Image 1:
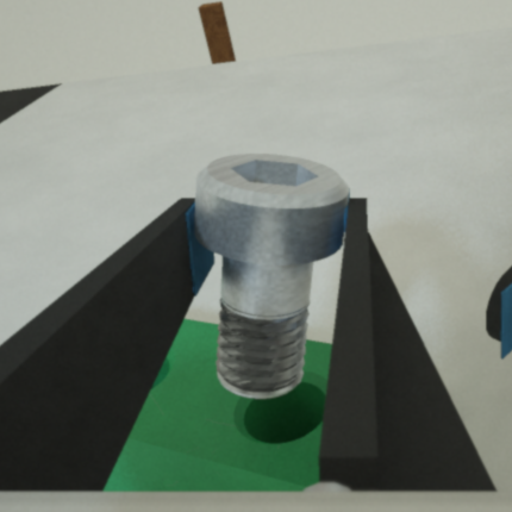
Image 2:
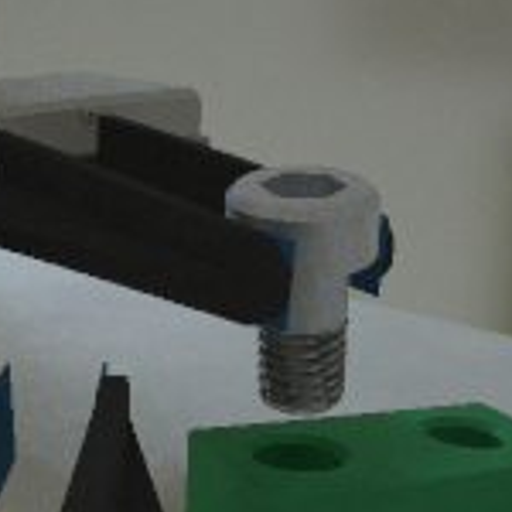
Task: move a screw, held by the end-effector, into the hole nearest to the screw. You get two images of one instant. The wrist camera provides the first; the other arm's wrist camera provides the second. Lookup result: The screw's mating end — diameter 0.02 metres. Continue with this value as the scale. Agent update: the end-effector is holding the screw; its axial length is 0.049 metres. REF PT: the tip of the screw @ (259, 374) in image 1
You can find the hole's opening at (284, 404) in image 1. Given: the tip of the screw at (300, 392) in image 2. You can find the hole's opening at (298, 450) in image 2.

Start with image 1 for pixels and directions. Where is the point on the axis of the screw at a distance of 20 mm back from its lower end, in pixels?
(265, 297)
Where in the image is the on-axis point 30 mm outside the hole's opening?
(257, 304)
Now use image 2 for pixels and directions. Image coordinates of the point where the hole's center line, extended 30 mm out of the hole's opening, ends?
(308, 319)
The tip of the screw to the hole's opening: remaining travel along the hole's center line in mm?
12.5 mm
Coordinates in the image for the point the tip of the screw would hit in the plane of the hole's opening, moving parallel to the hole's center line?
(296, 444)
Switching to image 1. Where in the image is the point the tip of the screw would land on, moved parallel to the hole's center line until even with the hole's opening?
(270, 414)
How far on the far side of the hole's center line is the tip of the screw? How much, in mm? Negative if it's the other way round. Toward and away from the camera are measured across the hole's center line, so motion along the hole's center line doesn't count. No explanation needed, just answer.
-1.8
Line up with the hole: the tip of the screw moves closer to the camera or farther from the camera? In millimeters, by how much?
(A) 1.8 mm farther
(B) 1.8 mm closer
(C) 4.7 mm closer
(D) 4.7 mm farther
A
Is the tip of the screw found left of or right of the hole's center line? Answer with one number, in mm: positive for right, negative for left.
-3.7
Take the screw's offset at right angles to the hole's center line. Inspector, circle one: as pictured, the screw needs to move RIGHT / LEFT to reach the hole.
Right
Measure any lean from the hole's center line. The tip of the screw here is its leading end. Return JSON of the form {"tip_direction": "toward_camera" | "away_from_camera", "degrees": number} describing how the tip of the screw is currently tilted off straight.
{"tip_direction": "toward_camera", "degrees": 3}
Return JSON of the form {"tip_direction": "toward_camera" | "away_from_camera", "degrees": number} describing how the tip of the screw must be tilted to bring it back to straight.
{"tip_direction": "away_from_camera", "degrees": 3}
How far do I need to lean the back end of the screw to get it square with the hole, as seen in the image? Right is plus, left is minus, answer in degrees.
-16°
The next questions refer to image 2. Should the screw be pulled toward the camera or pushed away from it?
pulled
